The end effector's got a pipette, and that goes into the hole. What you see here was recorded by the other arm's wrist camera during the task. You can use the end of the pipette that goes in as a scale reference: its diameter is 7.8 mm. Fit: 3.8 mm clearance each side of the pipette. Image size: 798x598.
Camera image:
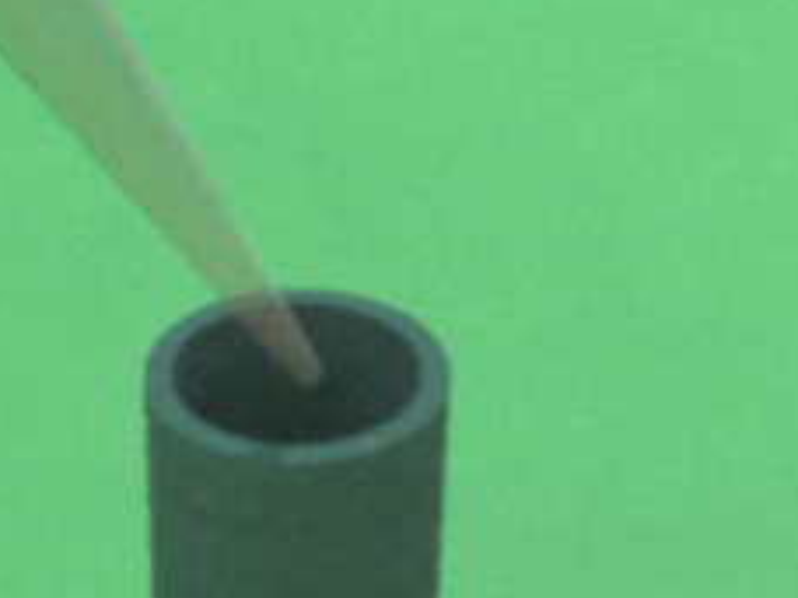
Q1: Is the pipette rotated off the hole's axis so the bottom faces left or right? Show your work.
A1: Bottom at (310, 375)
20 mm back along its center line: (149, 157)
If it were straight, that would be at (313, 71)
The difference has a component of 161.9 px left
At about 18.53 px/mm, that's 161.9 / 18.53 = 8.7 mm
Its tail end leans asin(8.7 / 20) = 26° that way, so its bottom points right
Answer: right
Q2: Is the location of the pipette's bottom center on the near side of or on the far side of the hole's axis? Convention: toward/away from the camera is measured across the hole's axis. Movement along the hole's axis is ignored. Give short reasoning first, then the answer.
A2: Bottom at (310, 375), hole at (295, 371)
Gap along the axis ≈ 2.8 mm
Pushed straight in, it lands at (309, 414)
Its miss has a component of 43.1 px to the near side
Scale that way ≈ 9.53 px/mm
Offset = 43.1 / 9.53 = 4.5 mm
Answer: near side
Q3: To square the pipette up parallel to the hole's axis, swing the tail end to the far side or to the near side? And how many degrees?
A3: far side, 14 degrees
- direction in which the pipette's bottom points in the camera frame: [0.52, 0.53, 0.68]
